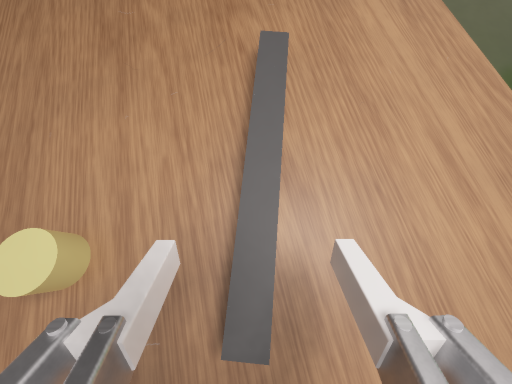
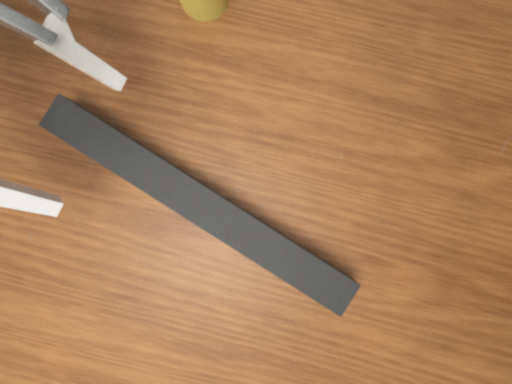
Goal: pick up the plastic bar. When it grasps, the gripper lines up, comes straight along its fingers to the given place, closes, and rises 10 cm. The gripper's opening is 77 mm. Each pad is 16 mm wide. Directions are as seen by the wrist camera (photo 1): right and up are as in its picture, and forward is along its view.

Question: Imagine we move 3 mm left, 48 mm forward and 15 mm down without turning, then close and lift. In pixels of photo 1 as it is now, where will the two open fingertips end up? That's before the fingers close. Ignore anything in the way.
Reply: (198, 253) and (304, 252)

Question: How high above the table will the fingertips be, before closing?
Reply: 9 mm

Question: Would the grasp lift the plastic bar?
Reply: Yes.

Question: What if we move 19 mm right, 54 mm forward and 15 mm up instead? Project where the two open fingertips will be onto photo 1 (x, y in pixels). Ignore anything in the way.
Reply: (229, 211) and (331, 211)

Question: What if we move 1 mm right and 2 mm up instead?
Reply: (180, 247) and (335, 247)

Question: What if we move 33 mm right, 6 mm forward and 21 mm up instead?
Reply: (245, 210) and (391, 209)
